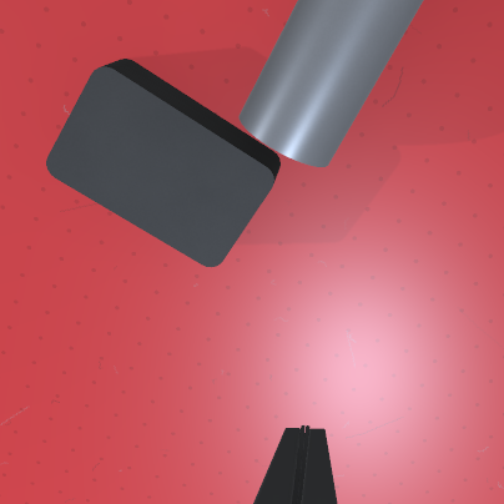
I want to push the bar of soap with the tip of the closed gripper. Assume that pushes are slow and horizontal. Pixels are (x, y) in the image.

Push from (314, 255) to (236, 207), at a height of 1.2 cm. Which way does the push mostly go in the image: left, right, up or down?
left

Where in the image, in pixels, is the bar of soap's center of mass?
(168, 164)

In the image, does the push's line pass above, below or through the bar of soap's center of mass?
Through it

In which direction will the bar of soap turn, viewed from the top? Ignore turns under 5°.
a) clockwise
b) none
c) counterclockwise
b
